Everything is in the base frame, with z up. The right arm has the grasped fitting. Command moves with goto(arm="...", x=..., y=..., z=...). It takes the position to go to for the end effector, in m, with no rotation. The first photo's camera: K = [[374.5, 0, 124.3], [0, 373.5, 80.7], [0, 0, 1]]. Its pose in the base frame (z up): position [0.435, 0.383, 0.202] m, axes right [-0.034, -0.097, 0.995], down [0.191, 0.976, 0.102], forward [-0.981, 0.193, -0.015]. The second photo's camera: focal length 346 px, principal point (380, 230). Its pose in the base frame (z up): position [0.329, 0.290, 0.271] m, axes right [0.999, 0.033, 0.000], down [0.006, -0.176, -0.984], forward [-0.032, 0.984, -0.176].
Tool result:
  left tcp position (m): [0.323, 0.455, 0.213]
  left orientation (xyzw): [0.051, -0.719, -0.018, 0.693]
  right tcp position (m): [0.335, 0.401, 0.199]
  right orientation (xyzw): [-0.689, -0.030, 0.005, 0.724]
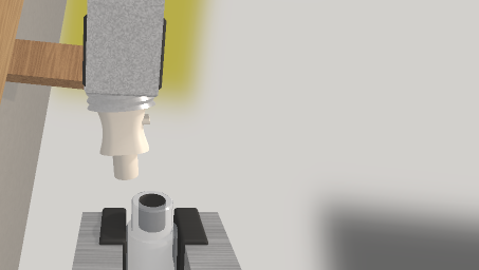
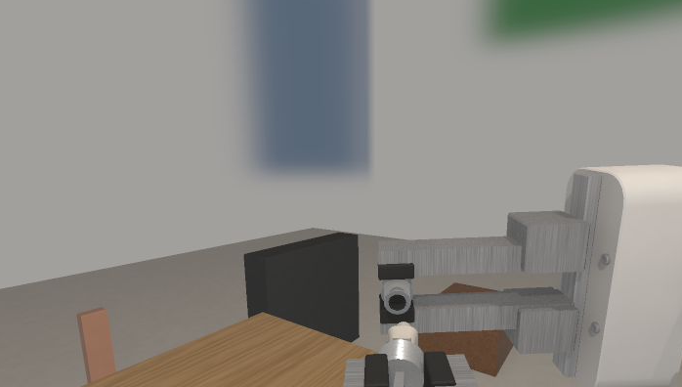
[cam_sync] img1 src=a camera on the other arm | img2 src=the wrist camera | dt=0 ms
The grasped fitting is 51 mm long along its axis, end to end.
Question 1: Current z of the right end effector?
0.199 m
